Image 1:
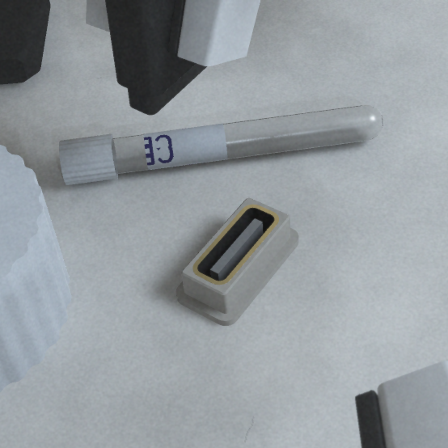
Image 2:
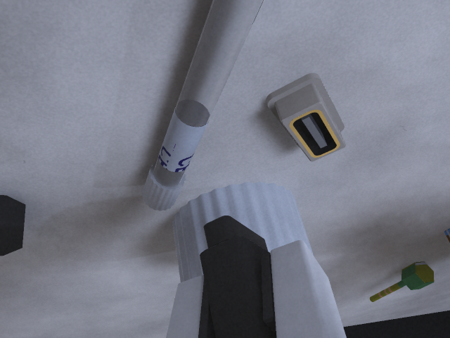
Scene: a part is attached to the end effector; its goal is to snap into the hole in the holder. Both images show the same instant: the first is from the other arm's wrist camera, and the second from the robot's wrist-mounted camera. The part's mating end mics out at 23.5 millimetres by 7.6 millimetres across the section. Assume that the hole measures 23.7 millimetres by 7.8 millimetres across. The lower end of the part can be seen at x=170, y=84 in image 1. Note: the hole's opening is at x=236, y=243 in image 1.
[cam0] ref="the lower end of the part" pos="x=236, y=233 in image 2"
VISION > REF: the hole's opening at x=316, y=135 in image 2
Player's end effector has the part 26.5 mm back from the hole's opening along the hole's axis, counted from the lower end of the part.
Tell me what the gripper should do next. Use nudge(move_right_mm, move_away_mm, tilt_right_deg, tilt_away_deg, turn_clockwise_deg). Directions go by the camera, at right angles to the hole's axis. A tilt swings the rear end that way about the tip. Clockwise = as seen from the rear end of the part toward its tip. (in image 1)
nudge(11.1, -28.5, -2, 1, 0)
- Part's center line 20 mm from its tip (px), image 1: x=163, y=12
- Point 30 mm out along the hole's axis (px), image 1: x=228, y=149
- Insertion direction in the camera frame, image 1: [0.08, 0.66, 0.74]
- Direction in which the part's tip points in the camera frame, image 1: [0.04, 0.66, 0.75]
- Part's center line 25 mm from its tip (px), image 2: x=261, y=330
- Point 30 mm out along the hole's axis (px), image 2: x=351, y=224
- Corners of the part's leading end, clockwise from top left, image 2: x=200, y=225, x=227, y=213, x=266, y=239, x=243, y=249
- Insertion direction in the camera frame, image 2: [-0.19, -0.83, 0.53]
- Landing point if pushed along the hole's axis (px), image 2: x=217, y=152
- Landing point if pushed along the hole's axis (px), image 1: x=181, y=165

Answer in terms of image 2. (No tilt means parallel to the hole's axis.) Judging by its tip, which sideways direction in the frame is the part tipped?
Left

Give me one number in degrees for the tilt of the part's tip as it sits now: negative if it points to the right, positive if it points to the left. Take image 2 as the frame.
+2°
